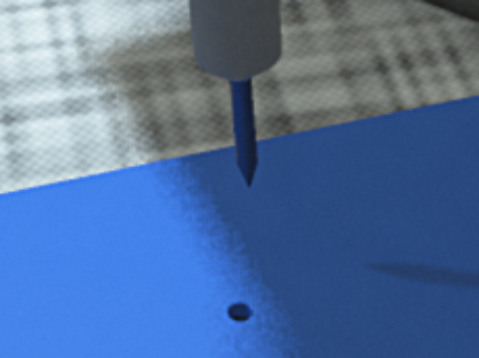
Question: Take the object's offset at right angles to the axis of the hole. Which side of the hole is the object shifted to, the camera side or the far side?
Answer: The far side, 11 mm.
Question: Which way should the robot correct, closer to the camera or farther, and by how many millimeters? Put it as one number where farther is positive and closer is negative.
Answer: -11 mm
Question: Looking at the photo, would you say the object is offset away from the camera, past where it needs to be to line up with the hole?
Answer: Yes
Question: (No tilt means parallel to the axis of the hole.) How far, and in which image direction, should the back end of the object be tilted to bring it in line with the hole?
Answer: 5° to the right
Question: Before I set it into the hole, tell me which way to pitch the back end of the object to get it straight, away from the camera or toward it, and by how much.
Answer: Toward the camera by 3°
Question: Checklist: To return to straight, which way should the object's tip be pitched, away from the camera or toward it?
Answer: The tip should be pitched 3° away from the camera.
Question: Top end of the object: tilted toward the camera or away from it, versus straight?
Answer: Away
